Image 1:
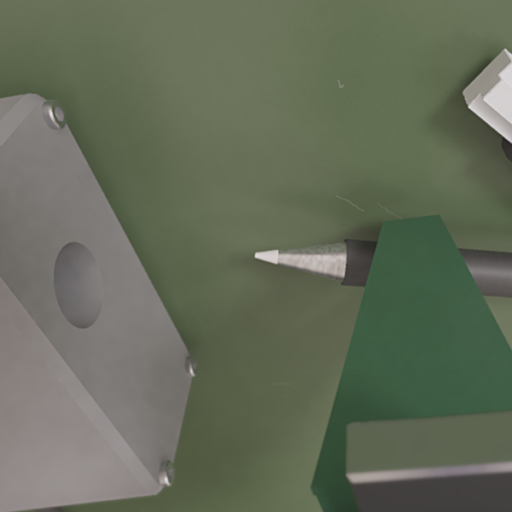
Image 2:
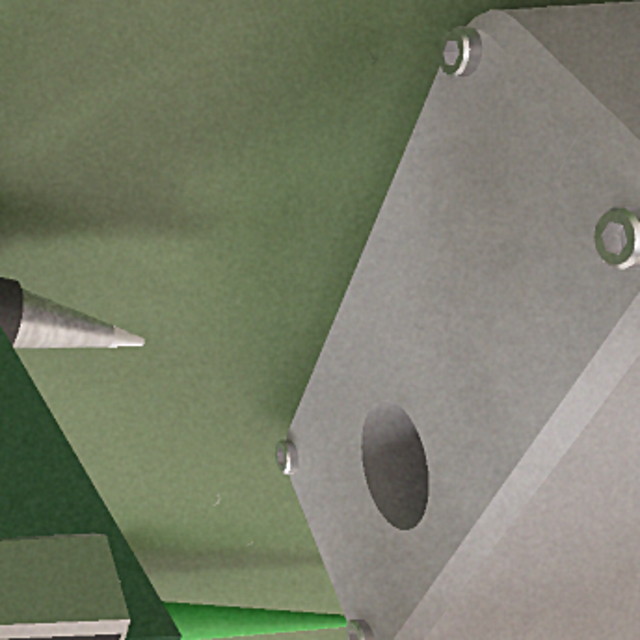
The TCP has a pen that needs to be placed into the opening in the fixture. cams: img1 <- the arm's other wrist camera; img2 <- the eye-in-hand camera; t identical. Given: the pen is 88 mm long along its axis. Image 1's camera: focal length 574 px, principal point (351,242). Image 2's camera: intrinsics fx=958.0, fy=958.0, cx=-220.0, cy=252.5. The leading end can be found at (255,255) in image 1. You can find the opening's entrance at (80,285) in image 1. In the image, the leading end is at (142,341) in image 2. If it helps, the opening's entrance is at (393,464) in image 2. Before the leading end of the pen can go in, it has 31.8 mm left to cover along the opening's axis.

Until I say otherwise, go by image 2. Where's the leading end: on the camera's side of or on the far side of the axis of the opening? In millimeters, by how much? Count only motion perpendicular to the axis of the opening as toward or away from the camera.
0.4 mm to the far side
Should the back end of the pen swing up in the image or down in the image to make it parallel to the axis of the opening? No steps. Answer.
down
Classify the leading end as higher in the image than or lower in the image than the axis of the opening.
higher
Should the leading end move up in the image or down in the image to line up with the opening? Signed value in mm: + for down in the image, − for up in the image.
17.9
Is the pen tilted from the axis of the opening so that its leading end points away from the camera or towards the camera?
away
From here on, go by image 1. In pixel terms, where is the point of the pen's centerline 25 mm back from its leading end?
(364,263)
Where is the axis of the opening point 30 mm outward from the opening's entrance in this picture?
(225,263)
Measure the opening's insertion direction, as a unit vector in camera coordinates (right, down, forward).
[-0.99, 0.15, 0.08]
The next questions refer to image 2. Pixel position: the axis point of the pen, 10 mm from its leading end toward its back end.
(76,329)
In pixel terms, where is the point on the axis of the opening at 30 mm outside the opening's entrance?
(167,468)
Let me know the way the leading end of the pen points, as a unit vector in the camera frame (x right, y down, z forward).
[0.98, 0.18, 0.09]
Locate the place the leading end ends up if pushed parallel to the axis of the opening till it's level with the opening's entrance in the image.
(375,334)
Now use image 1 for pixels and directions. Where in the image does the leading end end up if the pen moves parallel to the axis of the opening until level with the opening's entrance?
(121,275)
